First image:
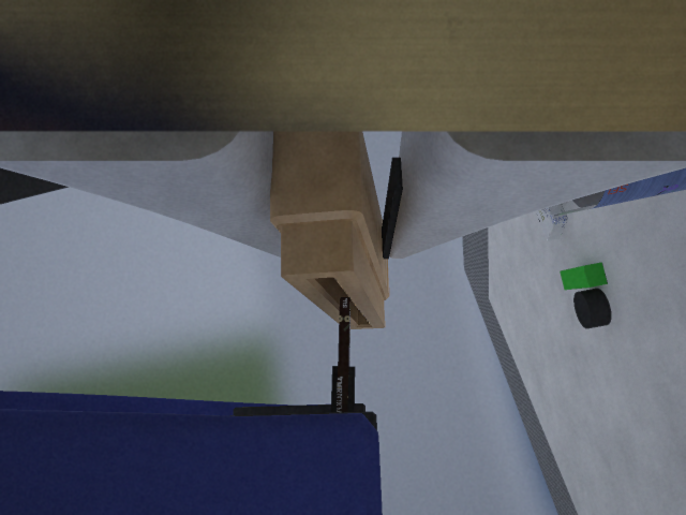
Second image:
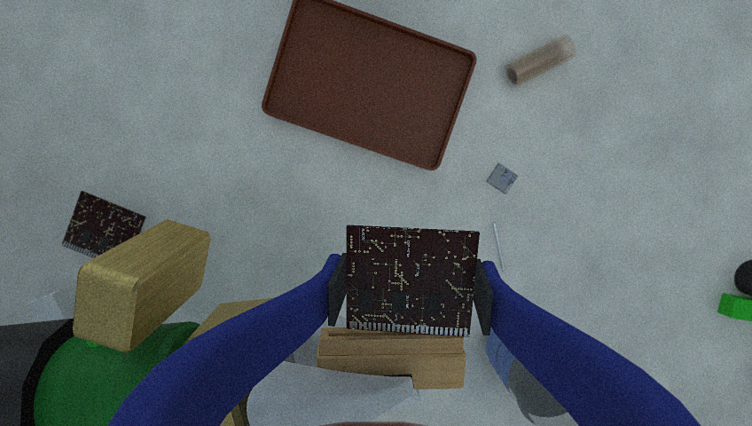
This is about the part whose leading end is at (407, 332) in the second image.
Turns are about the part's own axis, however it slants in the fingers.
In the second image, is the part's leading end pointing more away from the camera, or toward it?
away
